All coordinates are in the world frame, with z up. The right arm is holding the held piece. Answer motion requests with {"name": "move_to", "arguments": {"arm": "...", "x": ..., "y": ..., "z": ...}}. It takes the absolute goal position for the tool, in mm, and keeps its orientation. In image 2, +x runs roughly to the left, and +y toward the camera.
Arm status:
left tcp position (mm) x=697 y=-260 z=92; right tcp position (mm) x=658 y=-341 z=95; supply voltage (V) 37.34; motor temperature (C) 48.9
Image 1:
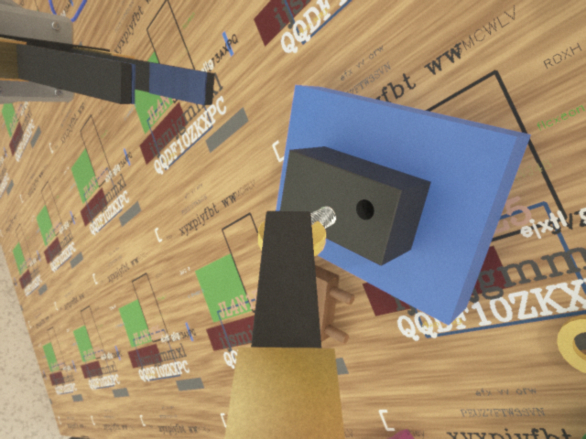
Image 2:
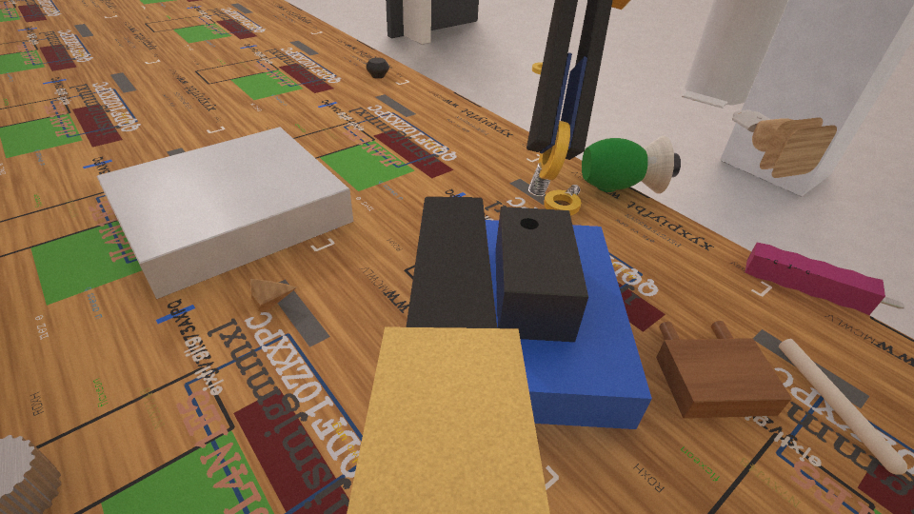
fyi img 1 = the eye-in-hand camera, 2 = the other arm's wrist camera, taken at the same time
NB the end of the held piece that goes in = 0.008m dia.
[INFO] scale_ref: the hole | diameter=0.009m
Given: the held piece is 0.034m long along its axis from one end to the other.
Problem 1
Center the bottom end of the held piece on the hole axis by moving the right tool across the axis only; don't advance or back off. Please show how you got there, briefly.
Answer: Now at x=658 y=-341 z=95
Move by x=0 y=-4 z=0
x: 658 + 0 = 658
y: -341 - 4 = -345
z: 95 + 0 = 95
=> {"name": "move_to", "arguments": {"arm": "right", "x": 658, "y": -345, "z": 95}}
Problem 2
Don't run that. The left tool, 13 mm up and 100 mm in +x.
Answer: {"name": "move_to", "arguments": {"arm": "left", "x": 797, "y": -260, "z": 105}}
